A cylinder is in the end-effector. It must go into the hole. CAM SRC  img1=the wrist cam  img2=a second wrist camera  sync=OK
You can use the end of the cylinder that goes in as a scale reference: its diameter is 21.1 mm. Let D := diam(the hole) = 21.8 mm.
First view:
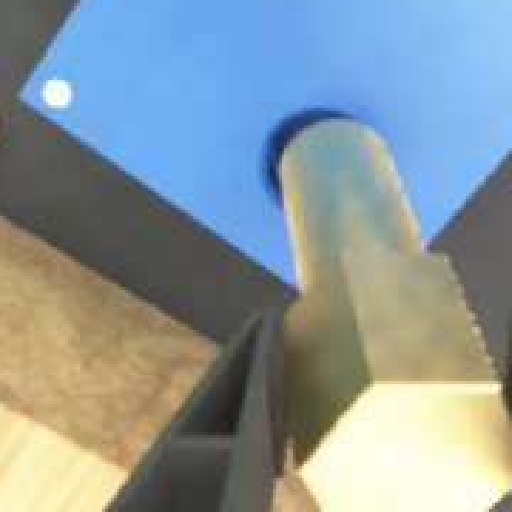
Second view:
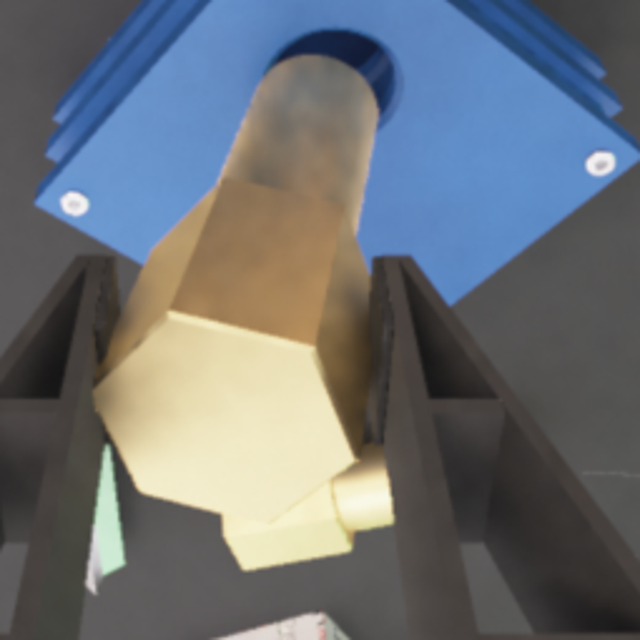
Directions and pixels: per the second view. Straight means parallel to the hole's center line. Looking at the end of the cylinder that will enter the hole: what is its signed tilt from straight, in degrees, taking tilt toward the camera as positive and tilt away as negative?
-10°
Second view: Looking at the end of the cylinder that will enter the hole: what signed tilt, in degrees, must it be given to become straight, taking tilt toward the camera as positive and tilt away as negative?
10°
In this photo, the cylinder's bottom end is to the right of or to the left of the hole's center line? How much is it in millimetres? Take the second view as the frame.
3 mm left
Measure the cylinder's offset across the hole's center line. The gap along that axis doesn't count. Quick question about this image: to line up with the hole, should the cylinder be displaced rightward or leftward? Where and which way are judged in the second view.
It should be displaced rightward.
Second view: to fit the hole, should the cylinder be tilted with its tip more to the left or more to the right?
left
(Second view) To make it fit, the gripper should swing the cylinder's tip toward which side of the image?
Left
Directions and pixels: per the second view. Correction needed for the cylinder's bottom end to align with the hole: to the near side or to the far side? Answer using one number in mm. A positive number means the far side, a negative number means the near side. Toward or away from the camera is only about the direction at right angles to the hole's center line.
-1
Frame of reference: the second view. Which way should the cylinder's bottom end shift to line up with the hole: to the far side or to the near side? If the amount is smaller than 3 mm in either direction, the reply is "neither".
neither
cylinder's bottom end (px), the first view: (335, 170)
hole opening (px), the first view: (320, 168)
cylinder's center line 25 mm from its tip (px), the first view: (355, 241)
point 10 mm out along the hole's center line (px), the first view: (317, 186)
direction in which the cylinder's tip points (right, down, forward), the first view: [-0.18, -0.57, 0.80]
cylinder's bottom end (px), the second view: (314, 113)
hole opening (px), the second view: (332, 89)
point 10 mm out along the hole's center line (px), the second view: (336, 123)
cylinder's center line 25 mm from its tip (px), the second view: (292, 186)
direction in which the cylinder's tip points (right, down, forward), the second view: [0.18, -0.52, 0.84]
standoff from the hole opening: 5 mm
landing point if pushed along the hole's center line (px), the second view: (312, 96)
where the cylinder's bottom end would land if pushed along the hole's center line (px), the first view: (337, 161)
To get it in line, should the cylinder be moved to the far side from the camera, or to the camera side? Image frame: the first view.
To the far side from the camera, 2 mm.
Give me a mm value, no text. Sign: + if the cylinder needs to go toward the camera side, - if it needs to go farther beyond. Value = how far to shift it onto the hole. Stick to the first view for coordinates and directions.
-2
